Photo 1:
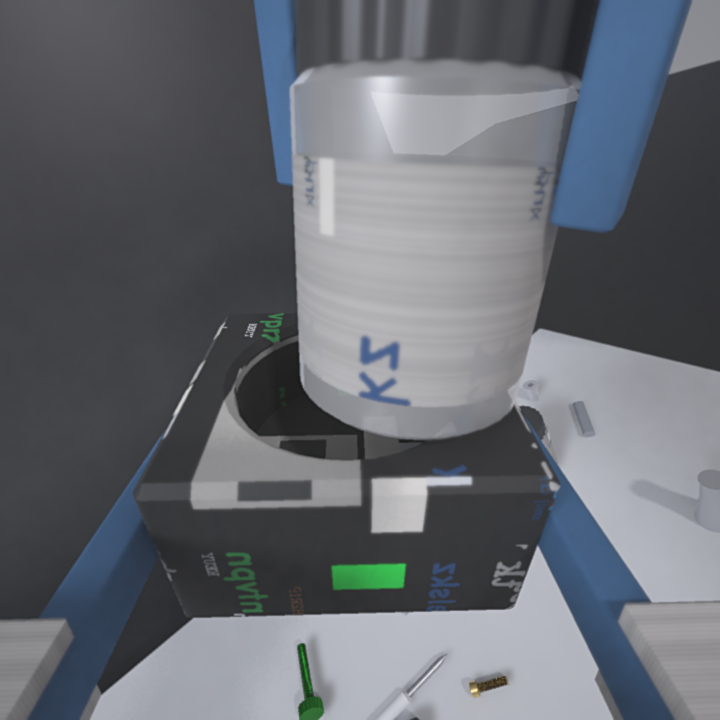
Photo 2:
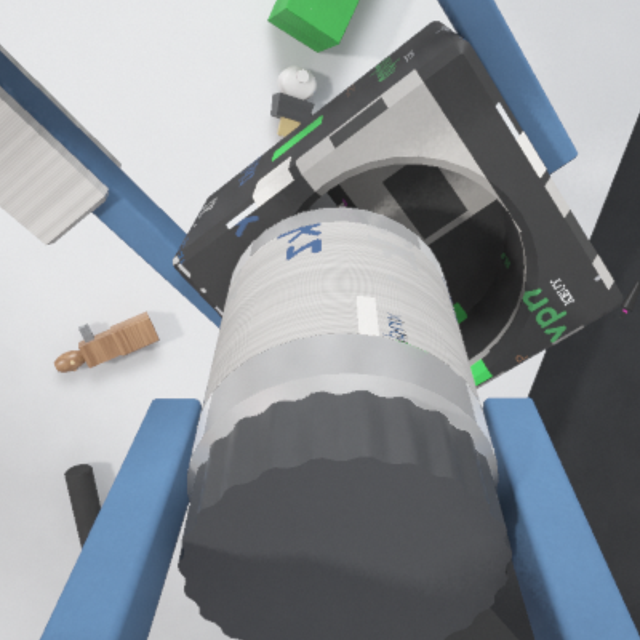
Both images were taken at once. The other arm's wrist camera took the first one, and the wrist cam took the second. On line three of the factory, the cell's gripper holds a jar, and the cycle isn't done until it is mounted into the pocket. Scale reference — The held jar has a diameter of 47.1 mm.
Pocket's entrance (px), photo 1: (348, 371)
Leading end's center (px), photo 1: (406, 379)
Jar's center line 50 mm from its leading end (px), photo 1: (430, 125)
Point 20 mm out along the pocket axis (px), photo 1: (346, 294)
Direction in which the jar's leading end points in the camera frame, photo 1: [-0.03, 0.89, 0.46]
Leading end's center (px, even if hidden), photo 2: (338, 303)
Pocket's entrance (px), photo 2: (404, 289)
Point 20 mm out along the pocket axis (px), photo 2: (412, 334)
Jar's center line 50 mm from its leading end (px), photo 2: (343, 474)
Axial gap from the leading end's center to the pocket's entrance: 2.2 mm
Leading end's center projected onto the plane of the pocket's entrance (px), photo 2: (338, 299)
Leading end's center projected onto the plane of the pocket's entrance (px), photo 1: (405, 387)
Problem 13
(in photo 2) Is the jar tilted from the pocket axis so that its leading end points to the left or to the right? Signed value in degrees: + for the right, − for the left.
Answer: -1
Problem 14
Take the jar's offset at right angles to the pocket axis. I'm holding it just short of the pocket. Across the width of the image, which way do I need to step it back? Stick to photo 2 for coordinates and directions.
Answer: To the right.
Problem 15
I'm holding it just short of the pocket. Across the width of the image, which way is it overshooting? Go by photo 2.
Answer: To the left.
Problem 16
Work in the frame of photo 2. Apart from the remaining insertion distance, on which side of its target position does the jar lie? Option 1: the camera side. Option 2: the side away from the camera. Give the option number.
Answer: 2
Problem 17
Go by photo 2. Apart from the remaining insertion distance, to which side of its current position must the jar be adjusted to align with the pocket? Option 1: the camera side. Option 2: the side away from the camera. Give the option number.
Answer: 1
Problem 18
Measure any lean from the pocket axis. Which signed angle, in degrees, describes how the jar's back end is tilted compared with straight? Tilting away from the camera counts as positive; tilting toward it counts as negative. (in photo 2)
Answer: +5°
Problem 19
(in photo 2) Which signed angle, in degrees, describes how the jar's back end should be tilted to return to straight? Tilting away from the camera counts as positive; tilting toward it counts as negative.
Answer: -5°
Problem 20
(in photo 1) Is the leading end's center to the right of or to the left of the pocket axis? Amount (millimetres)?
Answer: Right, 13.5 mm
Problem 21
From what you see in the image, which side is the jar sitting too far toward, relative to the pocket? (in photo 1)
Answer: The right
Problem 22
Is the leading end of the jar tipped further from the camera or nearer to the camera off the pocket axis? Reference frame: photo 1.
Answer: Nearer
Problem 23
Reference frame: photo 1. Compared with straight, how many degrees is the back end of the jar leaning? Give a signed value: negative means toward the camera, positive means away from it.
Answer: +5°
